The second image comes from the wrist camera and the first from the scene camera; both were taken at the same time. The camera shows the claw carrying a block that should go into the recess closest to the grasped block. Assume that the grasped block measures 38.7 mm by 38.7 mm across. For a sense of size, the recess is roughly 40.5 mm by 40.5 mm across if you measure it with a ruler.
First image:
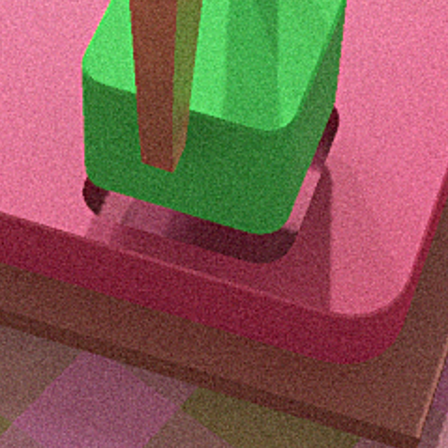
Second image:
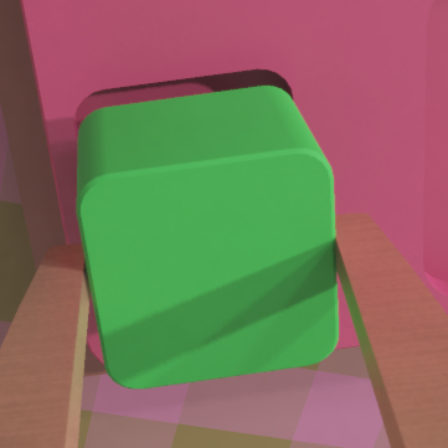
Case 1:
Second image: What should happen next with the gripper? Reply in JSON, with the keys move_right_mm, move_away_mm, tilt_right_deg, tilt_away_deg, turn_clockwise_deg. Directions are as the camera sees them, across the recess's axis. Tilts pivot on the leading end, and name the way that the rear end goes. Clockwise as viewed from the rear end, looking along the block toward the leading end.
{"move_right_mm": 0.0, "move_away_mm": 0.3, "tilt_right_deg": -1, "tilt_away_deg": 0, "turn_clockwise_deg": 0}
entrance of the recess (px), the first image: [213, 154]
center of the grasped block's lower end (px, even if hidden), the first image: [212, 131]
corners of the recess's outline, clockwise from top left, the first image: [148, 44], [348, 102], [282, 272], [71, 208]
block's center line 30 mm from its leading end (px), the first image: [216, 29]
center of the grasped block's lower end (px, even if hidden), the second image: [195, 197]
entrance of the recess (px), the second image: [191, 182]
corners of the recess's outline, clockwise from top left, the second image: [68, 94], [291, 64], [302, 262], [102, 289]
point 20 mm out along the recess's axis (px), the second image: [201, 228]
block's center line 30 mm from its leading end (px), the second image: [213, 274]
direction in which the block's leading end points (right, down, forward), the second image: [-0.08, -0.50, 0.86]
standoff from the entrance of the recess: 7.5 mm
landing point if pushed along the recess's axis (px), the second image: [191, 181]
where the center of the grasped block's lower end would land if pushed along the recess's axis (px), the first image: [211, 154]
